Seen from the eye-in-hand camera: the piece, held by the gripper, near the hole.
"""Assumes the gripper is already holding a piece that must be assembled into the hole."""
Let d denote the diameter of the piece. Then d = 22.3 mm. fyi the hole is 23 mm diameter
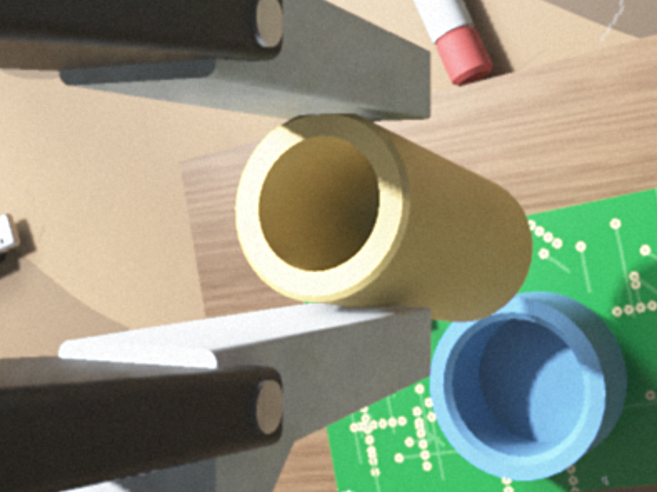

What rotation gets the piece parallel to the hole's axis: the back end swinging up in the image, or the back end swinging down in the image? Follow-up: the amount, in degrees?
Down, 7.3 degrees
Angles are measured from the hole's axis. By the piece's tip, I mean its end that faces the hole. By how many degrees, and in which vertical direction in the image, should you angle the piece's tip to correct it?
7.3° up
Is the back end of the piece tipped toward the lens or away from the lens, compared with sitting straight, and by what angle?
Toward the lens, 2.5°
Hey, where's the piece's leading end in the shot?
[461, 248]
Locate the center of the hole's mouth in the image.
[514, 388]
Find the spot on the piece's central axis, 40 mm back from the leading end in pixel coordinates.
[346, 212]
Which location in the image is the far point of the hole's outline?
[452, 402]
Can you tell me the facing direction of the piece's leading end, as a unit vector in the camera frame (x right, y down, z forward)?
[0.43, 0.13, 0.89]
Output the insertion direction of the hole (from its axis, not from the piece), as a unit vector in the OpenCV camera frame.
[0.44, 0.00, 0.90]
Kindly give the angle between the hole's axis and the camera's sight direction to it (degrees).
19.8 degrees
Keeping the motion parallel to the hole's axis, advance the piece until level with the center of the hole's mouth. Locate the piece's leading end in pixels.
[503, 245]
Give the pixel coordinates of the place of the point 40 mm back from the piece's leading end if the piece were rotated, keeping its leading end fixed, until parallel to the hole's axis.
[343, 257]
